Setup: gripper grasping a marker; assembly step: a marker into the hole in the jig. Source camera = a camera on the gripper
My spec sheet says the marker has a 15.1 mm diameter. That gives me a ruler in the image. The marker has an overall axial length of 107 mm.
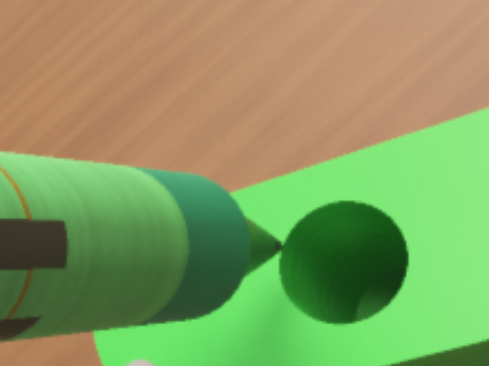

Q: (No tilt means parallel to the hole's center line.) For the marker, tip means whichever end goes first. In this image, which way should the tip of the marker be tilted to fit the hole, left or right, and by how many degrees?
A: Left, 3 degrees
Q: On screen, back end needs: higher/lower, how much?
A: Higher, 14°
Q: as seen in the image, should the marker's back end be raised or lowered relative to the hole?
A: it should be raised.
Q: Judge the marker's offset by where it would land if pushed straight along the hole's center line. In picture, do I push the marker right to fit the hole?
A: Yes
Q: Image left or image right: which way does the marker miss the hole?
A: Image left
